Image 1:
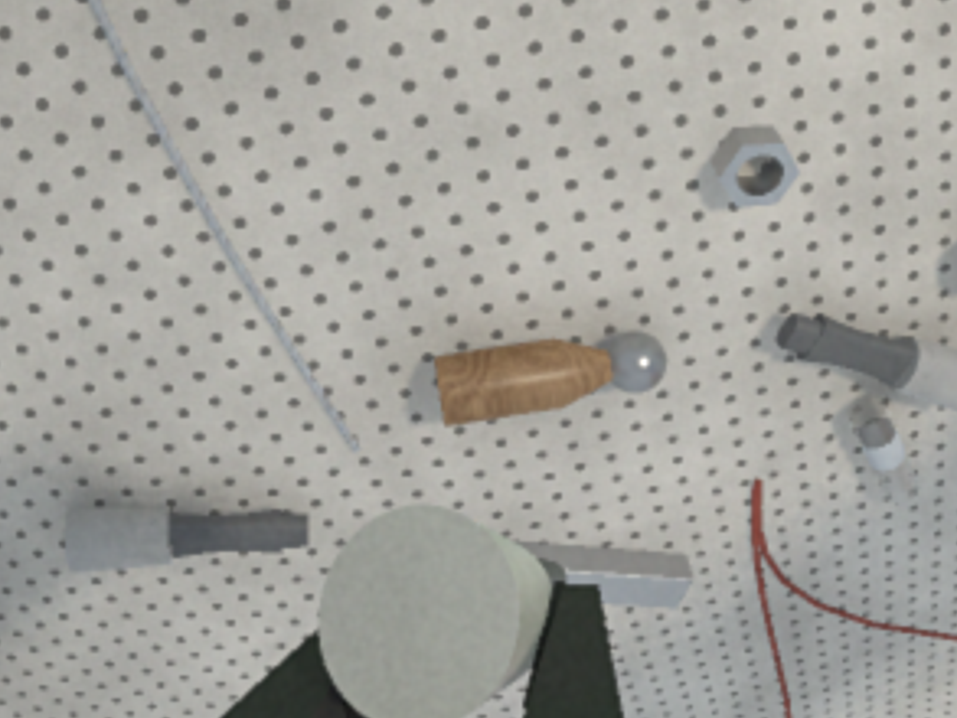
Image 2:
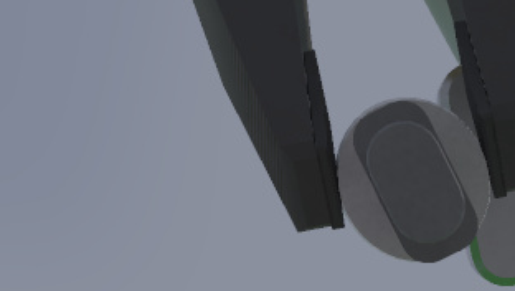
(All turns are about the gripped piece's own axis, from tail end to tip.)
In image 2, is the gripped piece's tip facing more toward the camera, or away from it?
toward
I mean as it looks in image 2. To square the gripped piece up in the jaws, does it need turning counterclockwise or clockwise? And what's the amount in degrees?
15° clockwise
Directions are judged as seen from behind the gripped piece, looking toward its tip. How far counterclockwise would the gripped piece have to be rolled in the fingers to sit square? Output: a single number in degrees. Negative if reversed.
15
